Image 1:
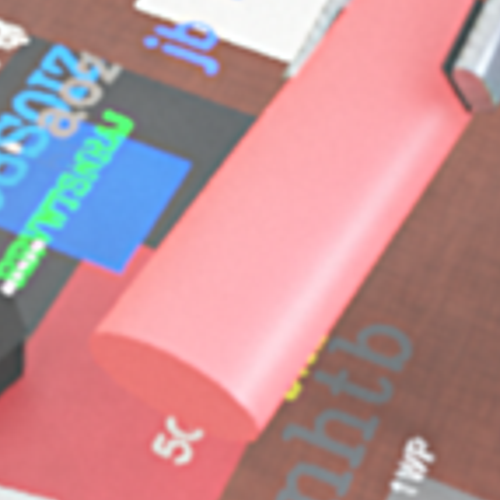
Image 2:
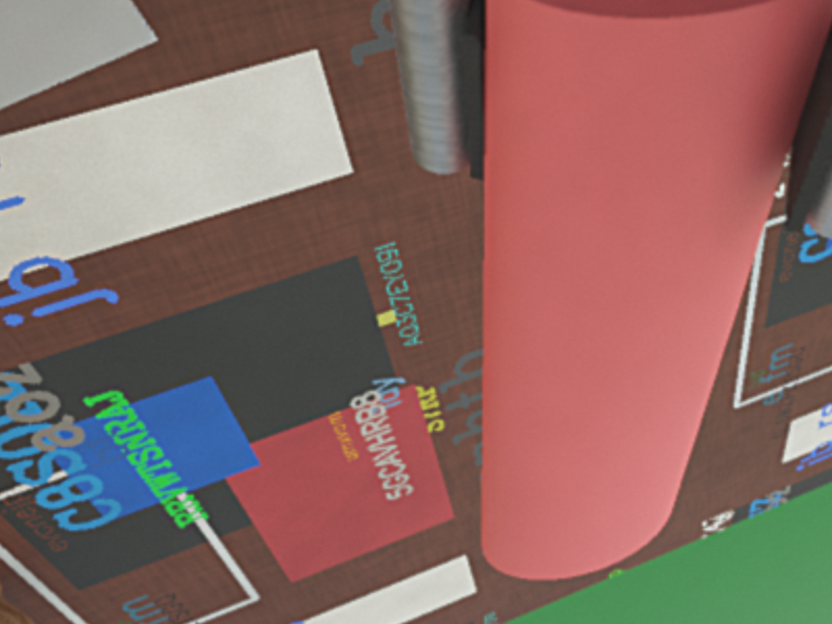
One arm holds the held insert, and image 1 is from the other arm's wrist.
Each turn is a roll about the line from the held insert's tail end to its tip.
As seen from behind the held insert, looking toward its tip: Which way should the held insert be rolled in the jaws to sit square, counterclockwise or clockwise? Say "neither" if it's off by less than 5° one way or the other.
clockwise

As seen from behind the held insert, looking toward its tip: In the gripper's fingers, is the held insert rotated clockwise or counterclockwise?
counterclockwise
